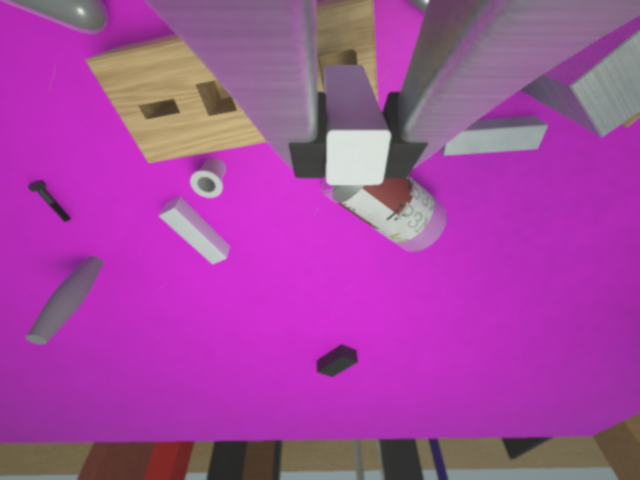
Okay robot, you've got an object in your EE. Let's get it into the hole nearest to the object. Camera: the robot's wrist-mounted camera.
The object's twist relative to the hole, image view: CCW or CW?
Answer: CW
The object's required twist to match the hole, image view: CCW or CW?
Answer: CCW
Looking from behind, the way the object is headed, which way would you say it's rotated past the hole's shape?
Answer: Clockwise.
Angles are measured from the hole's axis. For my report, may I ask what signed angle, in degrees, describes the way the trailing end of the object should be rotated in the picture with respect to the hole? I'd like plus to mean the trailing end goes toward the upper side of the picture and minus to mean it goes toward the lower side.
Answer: +2°
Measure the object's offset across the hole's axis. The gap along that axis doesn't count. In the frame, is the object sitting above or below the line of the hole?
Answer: Above
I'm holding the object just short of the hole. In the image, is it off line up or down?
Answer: up
